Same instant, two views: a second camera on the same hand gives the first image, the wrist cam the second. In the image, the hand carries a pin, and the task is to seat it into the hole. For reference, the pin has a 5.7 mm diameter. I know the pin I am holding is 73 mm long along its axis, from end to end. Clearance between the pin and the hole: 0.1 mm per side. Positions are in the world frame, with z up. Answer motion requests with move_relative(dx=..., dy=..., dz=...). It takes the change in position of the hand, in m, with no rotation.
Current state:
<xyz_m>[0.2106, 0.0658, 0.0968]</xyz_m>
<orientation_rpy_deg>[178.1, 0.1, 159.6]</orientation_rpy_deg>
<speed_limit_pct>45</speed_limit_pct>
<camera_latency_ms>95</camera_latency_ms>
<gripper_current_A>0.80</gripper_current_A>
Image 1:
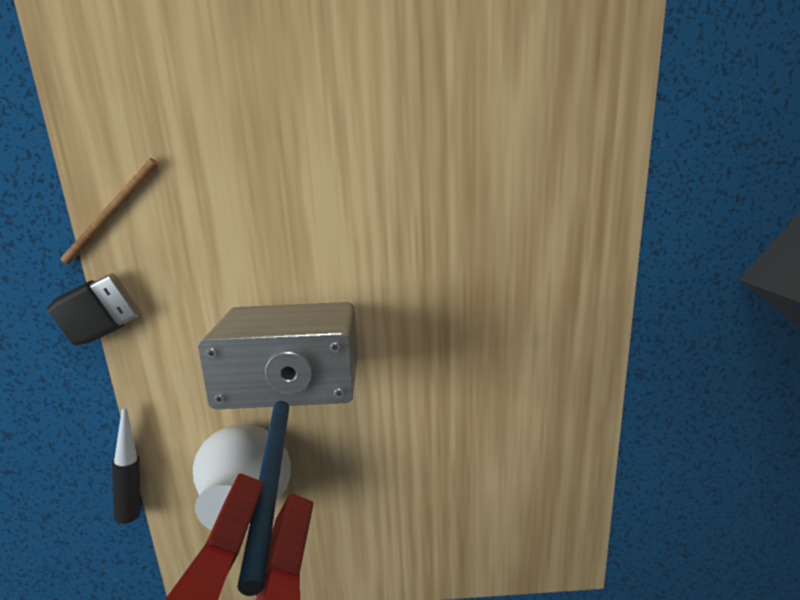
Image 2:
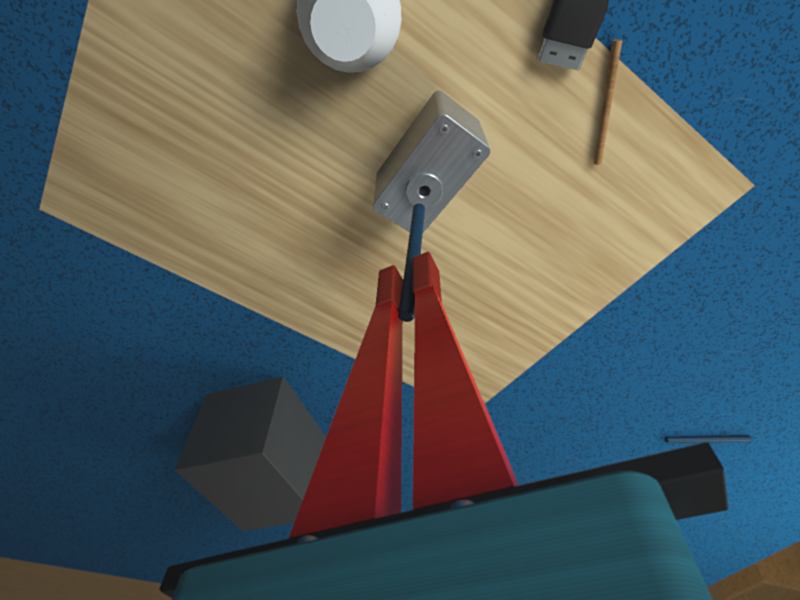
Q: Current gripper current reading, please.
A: 0.80 A
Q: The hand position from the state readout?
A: [0.2106, 0.0658, 0.0968]
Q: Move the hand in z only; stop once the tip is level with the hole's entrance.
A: move_relative(dx=0.0000, dy=0.0000, dz=-0.0197)
